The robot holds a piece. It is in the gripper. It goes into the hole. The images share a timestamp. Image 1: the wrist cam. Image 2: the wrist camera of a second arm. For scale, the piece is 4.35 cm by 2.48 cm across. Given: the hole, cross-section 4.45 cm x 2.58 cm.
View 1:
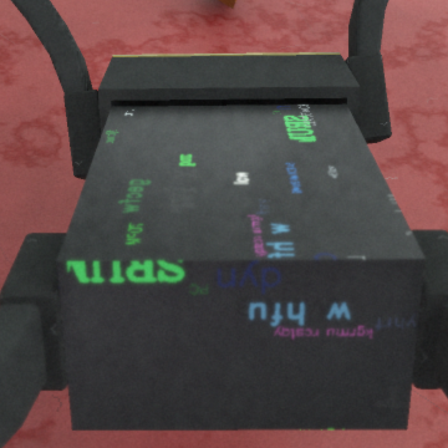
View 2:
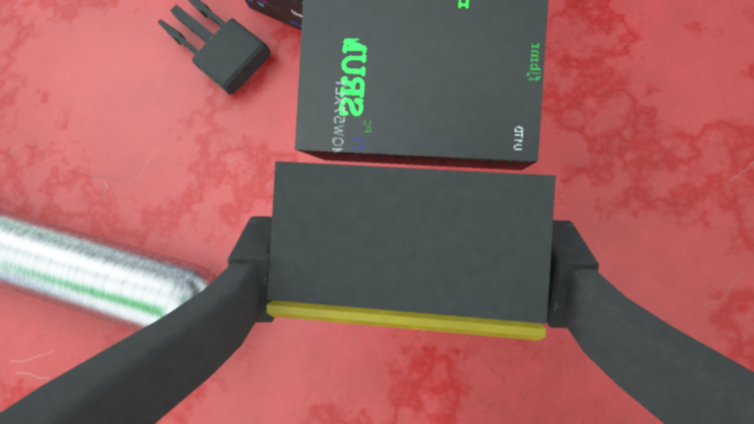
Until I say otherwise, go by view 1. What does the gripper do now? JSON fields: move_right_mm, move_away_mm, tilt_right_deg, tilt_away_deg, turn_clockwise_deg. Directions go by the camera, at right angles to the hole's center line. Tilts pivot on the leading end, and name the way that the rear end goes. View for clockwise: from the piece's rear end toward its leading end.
{"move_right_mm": 0.0, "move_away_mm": 0.0, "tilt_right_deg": 0, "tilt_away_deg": 0, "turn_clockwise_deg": 0}
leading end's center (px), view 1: (228, 167)
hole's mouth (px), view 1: (228, 163)
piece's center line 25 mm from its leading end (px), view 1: (232, 222)
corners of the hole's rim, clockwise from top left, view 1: (110, 100), (347, 97), (340, 222), (117, 224)
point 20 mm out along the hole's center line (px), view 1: (231, 204)
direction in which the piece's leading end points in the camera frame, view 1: [0.01, -0.41, 0.91]
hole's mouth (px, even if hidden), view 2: (416, 173)
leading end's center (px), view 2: (417, 161)
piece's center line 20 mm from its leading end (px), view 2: (423, 60)
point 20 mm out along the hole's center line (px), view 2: (422, 72)
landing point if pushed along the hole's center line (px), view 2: (416, 173)
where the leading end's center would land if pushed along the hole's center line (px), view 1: (228, 163)
